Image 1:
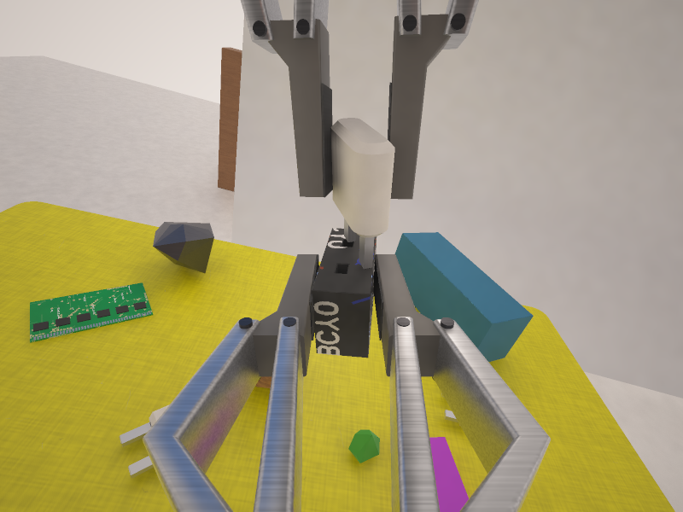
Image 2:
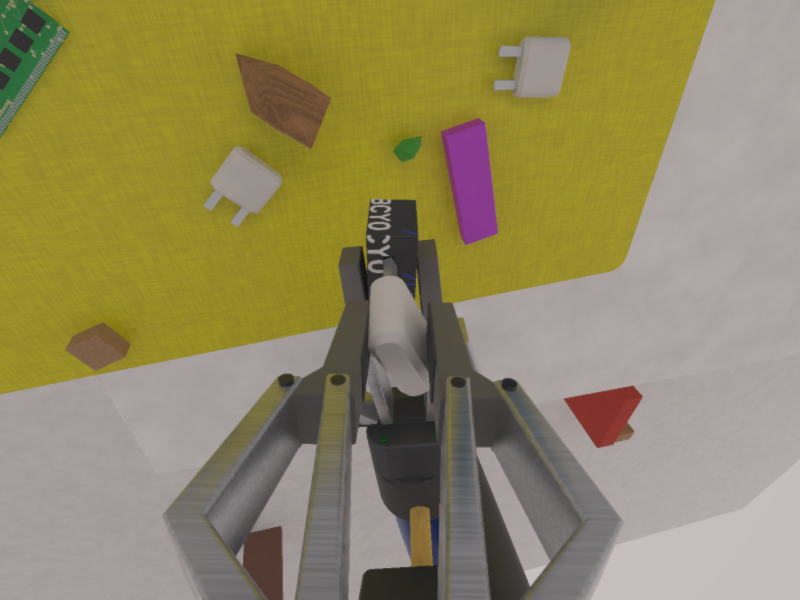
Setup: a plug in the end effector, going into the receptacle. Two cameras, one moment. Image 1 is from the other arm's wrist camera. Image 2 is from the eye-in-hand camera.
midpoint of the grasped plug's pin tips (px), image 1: x=357, y=251
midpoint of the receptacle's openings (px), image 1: x=345, y=254
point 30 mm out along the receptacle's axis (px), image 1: x=344, y=193
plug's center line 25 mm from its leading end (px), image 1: x=358, y=202
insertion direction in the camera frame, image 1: [0.01, 0.84, 0.54]
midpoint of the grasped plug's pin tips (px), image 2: x=399, y=279
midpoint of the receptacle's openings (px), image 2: x=388, y=282
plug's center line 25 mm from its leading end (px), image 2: x=400, y=316
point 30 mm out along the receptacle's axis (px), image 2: x=387, y=324
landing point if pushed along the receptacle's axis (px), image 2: x=399, y=278
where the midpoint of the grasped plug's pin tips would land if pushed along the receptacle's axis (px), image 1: x=357, y=252
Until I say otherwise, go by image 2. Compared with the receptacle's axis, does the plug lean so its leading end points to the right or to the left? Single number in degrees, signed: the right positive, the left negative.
-1
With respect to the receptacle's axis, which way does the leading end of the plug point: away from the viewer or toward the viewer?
toward
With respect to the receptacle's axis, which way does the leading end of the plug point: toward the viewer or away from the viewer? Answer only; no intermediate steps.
toward
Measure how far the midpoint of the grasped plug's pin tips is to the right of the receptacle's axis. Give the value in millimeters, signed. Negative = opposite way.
5.4
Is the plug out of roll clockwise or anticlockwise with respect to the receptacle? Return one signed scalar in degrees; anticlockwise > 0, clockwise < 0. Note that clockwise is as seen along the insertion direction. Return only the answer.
24
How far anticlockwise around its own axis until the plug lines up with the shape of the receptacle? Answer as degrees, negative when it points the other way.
-24
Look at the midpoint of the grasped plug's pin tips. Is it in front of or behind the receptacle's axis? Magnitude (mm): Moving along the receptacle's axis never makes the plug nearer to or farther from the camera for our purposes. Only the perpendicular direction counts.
in front, 2.2 mm
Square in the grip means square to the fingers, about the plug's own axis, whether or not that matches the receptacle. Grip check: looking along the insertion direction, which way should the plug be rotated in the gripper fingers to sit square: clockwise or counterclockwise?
Clockwise
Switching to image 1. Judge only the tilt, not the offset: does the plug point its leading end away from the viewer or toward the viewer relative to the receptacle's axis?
away
